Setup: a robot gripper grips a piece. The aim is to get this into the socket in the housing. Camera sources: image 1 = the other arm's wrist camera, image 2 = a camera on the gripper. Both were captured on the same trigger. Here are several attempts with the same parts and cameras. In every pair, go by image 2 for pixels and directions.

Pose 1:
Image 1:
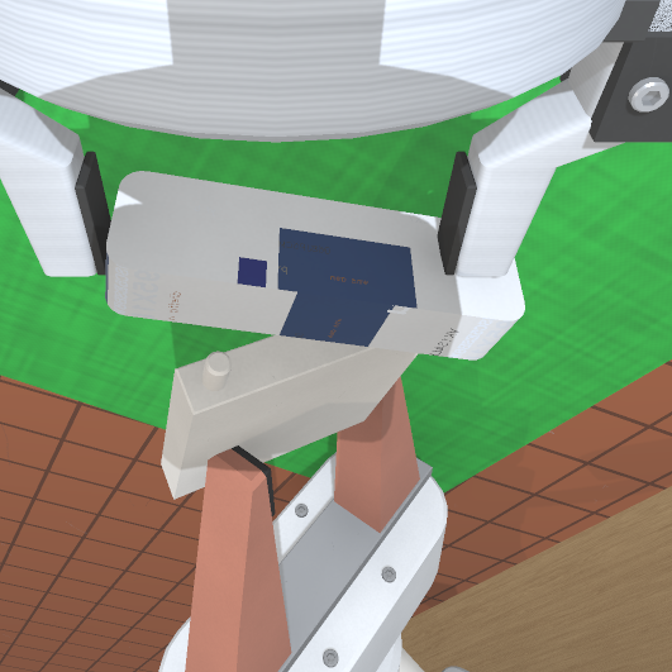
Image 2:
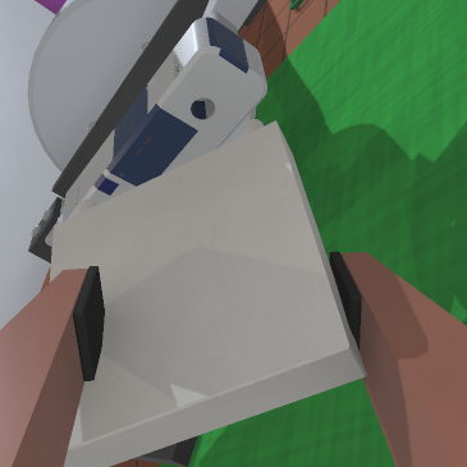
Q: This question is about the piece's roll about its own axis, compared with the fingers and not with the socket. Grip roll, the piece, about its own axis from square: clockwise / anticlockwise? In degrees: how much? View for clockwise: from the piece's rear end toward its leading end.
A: Anticlockwise, 23.3°
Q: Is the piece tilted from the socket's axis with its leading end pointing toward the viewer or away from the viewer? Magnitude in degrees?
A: Toward, 0.2°

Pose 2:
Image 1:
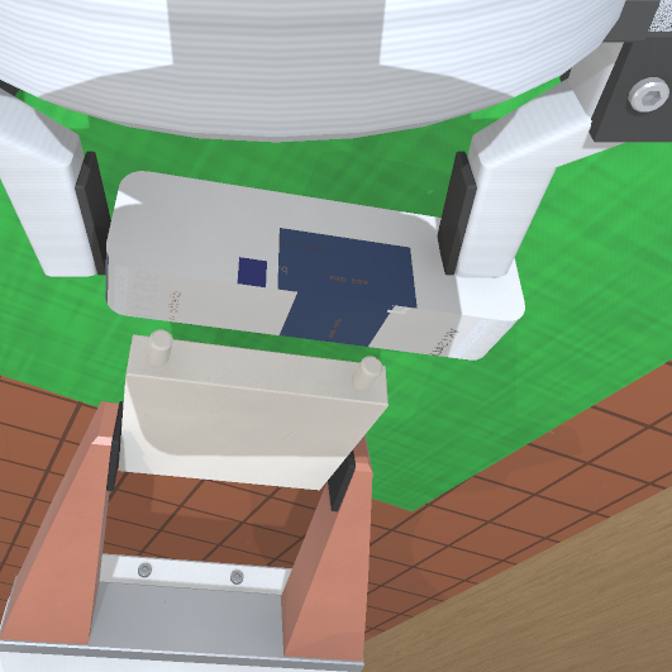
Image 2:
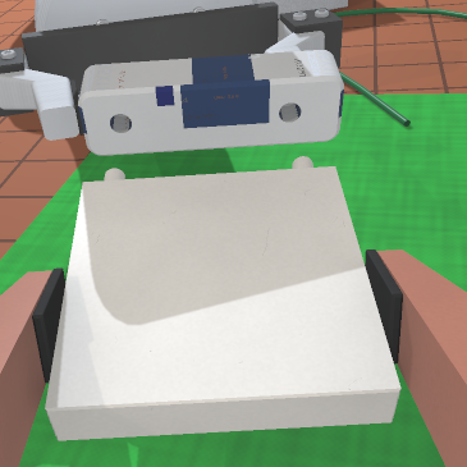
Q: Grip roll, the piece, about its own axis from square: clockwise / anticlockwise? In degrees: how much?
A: 0.0°
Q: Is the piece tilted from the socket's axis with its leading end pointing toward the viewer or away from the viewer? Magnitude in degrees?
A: 0.0°

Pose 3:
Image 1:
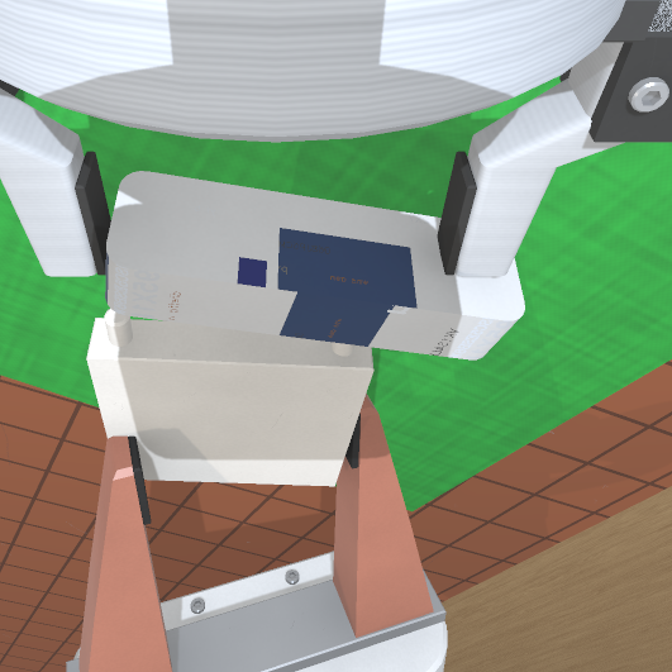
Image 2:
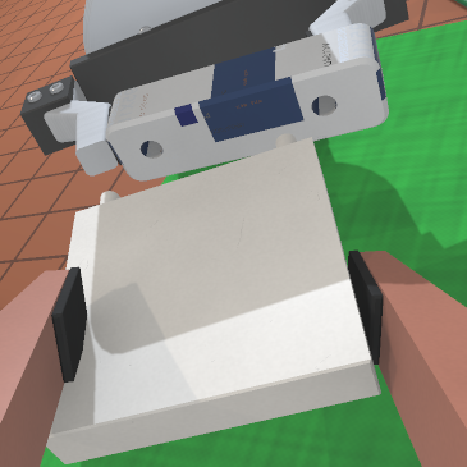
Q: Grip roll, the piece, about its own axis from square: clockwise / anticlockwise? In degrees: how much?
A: Anticlockwise, 17.1°
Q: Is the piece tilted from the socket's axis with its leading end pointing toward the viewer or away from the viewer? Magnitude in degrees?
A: Away, 6.7°

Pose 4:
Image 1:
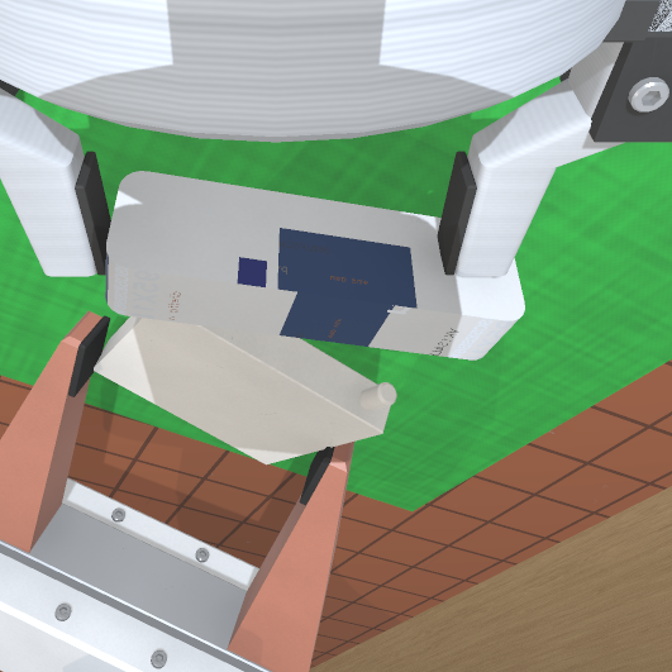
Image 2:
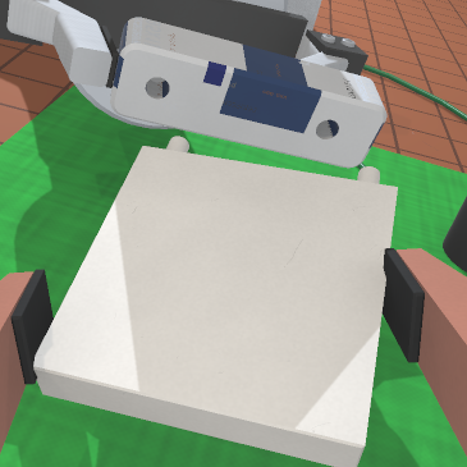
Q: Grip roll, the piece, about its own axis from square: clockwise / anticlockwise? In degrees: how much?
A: Clockwise, 1.6°
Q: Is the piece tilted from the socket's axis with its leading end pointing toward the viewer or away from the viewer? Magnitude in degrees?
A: Toward, 2.7°

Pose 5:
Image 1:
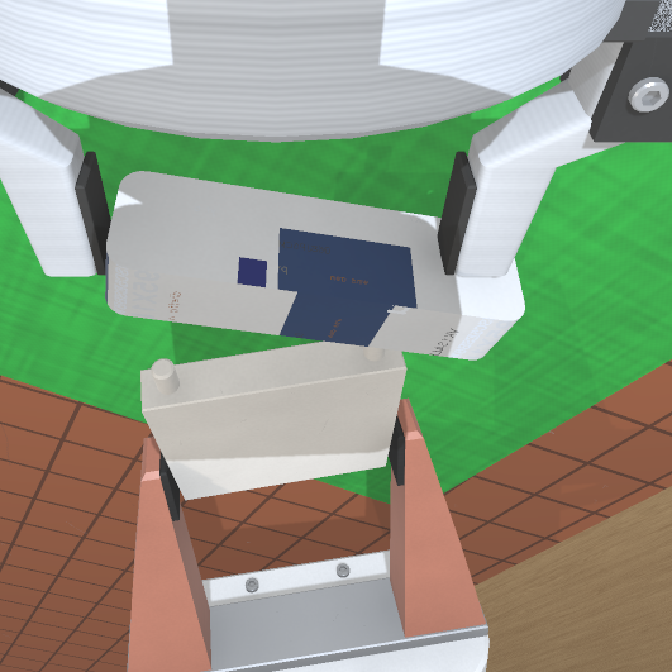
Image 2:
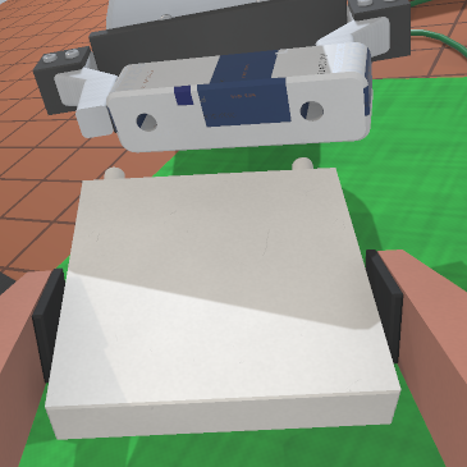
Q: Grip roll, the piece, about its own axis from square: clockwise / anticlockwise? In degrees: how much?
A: Clockwise, 0.8°
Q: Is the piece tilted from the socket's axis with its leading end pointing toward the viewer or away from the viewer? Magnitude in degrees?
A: Away, 6.7°

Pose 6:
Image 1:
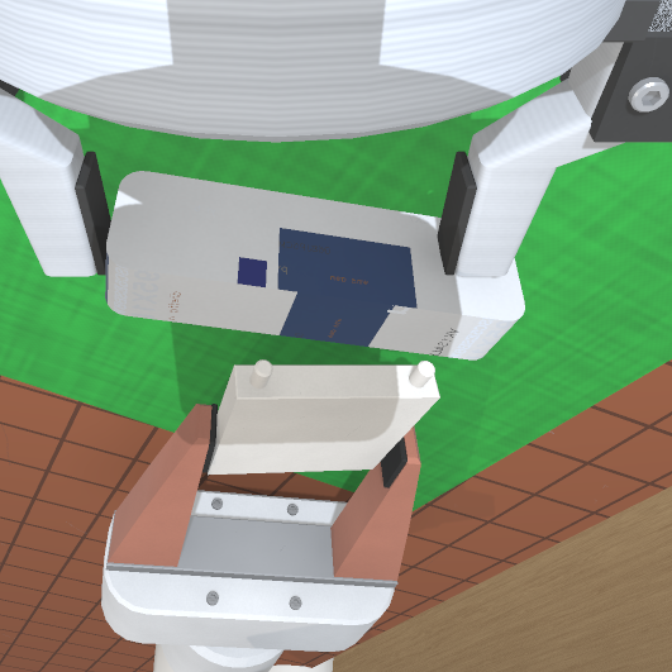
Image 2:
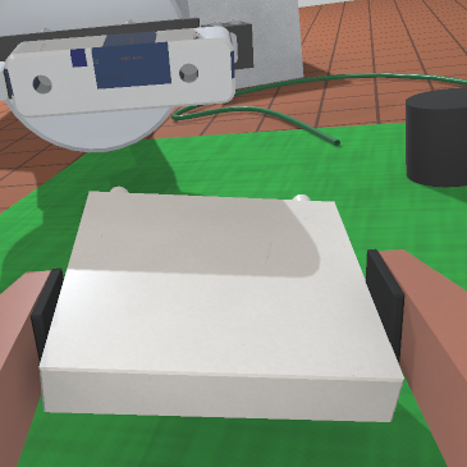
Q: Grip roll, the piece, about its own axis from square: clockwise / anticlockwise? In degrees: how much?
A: Clockwise, 6.7°
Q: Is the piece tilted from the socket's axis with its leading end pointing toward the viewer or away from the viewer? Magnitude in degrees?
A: 0.0°
